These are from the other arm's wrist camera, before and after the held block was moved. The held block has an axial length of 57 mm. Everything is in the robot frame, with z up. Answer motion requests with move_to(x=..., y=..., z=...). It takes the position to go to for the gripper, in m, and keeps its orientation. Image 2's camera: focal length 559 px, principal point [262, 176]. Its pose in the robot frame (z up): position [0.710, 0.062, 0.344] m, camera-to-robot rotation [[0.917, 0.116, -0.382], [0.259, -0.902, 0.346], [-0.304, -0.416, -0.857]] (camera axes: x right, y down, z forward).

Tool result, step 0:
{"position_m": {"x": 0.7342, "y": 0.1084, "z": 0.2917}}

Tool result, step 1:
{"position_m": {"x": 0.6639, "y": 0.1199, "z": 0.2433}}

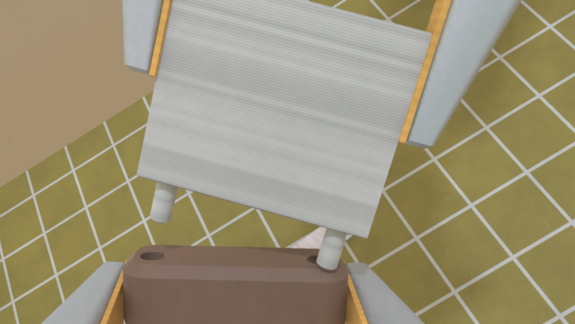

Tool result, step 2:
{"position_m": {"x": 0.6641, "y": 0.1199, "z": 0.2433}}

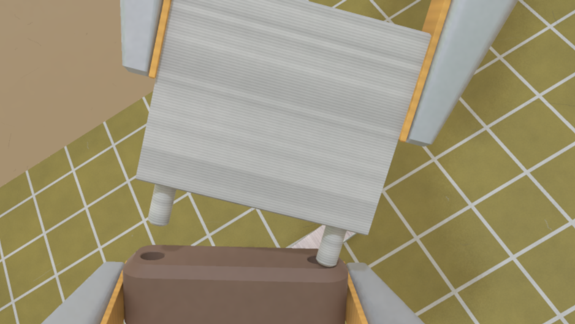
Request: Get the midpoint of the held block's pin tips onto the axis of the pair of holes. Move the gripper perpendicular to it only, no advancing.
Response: move_to(x=0.6611, y=0.1216, z=0.2411)
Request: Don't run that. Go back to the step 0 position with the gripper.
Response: move_to(x=0.7342, y=0.1084, z=0.2917)
